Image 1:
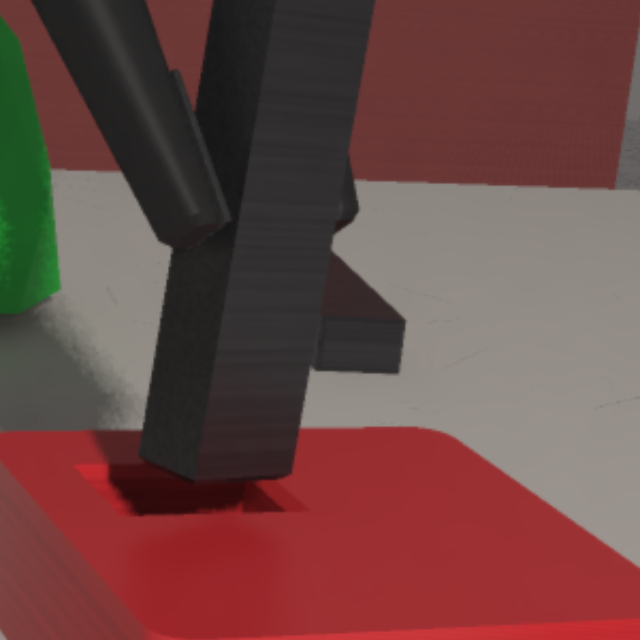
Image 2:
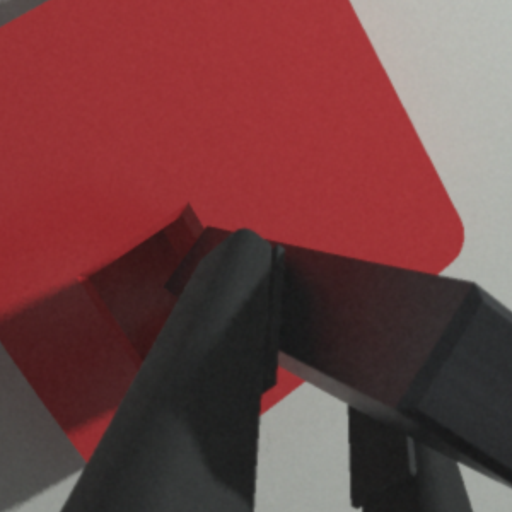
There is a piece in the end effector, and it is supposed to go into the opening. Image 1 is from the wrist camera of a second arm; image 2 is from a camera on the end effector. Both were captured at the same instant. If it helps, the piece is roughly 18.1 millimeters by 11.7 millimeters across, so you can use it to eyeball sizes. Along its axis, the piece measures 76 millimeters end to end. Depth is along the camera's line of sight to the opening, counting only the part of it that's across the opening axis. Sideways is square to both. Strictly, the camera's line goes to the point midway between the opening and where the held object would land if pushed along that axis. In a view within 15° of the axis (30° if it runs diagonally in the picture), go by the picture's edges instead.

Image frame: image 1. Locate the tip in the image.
(214, 471)

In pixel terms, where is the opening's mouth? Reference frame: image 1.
(190, 487)

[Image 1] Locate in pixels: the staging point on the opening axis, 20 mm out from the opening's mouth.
(205, 350)

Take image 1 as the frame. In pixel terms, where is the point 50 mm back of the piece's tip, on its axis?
(275, 110)

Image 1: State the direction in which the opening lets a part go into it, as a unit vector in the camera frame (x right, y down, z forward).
[-0.12, 0.96, 0.25]

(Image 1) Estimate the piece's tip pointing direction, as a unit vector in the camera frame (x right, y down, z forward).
[-0.17, 0.97, 0.18]

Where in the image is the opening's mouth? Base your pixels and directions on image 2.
(178, 311)

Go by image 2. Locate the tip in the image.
(228, 289)

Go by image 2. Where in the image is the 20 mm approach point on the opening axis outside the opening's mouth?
(225, 338)

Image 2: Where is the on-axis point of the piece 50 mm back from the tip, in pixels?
(372, 347)

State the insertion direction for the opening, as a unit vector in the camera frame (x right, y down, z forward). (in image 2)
[-0.49, 0.08, 0.87]

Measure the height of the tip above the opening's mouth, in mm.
5 mm

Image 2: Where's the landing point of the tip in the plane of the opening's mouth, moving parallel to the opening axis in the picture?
(217, 283)

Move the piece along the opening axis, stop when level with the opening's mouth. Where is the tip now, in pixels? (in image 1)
(210, 506)

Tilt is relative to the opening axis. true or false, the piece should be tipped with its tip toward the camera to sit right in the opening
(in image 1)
false

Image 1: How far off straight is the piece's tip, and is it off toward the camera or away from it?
4.1°, toward the camera

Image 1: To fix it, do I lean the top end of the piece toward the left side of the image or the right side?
Left side

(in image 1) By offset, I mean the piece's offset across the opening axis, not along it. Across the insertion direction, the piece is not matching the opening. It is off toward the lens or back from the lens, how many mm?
Toward the lens, 7 mm.

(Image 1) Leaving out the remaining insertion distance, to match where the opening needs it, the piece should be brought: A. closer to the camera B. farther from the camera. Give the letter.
B

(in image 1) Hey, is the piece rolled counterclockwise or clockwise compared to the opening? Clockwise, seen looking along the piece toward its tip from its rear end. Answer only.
Counterclockwise
